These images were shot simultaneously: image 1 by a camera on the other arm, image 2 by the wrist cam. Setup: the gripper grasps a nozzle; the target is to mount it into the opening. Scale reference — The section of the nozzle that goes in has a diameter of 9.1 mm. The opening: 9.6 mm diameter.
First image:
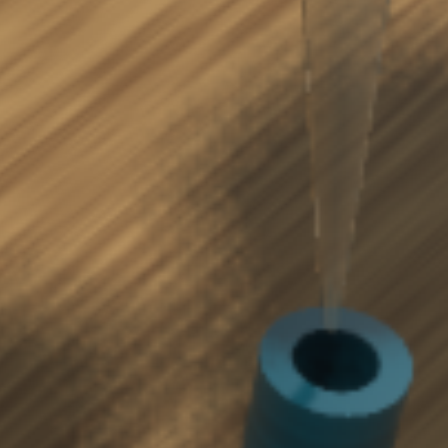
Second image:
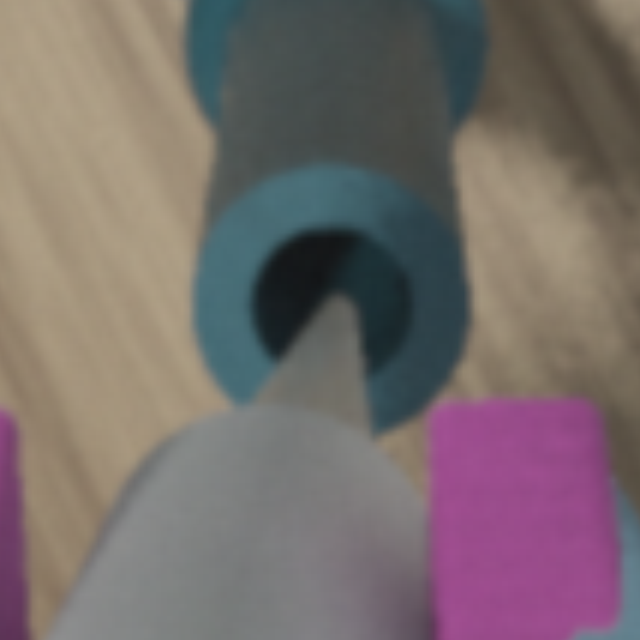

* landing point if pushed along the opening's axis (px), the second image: (338, 283)
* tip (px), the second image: (338, 313)
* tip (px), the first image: (330, 324)
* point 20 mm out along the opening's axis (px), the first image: (366, 224)
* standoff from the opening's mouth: 5.3 mm
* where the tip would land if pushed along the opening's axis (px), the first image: (322, 359)
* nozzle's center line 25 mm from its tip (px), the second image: (313, 409)
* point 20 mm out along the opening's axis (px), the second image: (329, 434)
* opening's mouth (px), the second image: (331, 306)
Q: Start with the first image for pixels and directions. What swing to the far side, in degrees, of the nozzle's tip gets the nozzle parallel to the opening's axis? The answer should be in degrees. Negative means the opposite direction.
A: -6
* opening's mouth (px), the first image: (335, 360)
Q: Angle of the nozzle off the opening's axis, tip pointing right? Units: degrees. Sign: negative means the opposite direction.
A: 6
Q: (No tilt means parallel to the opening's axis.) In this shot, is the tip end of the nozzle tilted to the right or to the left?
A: It's tilted to the right.
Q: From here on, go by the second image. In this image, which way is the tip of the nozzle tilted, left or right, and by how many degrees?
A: Right, 3 degrees
